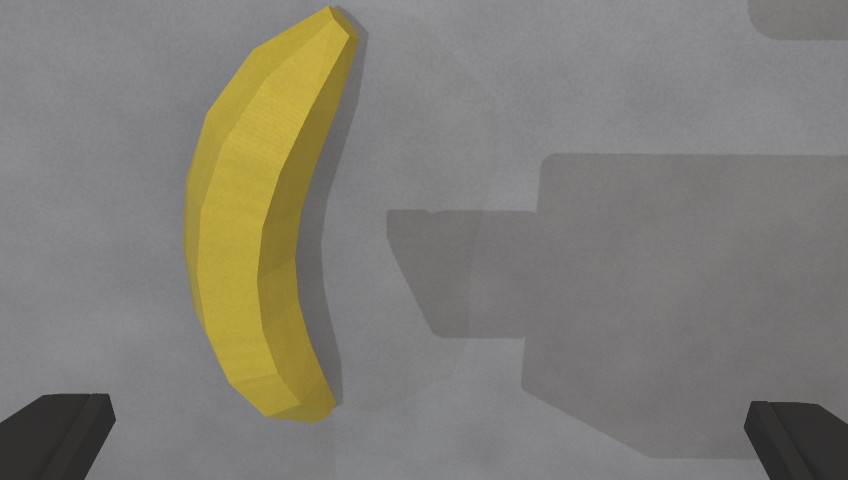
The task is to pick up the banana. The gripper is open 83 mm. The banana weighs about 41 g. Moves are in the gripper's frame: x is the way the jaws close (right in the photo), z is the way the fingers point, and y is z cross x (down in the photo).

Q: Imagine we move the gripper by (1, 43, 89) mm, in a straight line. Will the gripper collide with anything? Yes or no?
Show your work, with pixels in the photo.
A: Path of the gripper's tip: (428, 409) to (432, 295)
Height above the table: 92 mm to 3 mm
After 77 mm, a finger hits the banana at (254, 301).
Answer: Yes

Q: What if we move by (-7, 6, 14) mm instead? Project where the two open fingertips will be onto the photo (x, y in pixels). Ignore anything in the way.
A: (111, 370) and (658, 376)

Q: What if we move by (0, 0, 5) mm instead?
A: (128, 378) and (731, 385)
